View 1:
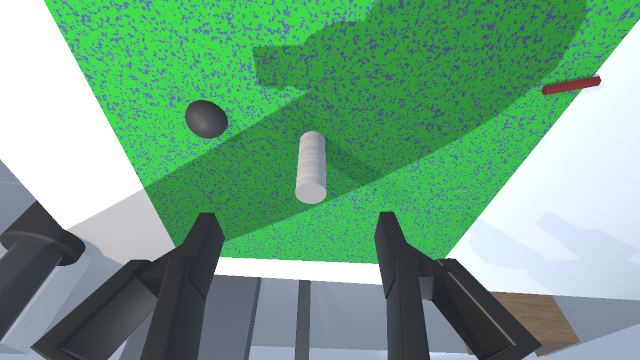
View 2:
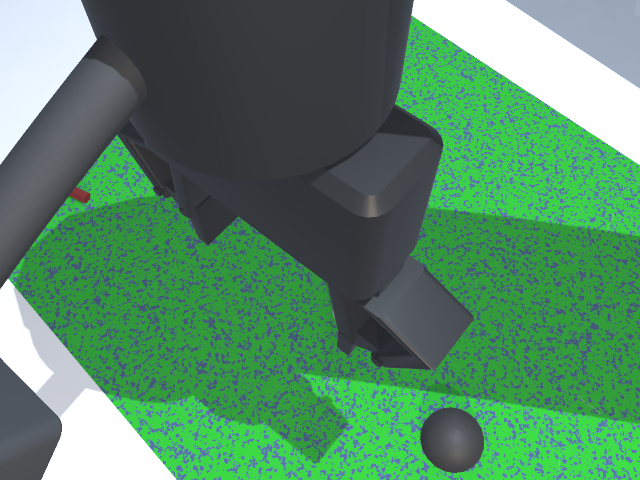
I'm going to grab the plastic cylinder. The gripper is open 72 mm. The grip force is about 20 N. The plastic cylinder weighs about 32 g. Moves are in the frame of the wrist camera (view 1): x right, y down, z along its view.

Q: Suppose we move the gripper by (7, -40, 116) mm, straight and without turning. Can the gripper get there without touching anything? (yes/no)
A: yes

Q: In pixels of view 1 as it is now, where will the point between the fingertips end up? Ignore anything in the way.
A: (316, 158)

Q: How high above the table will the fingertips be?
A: 35 mm

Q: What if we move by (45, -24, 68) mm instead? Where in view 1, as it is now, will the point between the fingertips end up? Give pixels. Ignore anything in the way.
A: (368, 175)

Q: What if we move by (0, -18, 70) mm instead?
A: (306, 183)
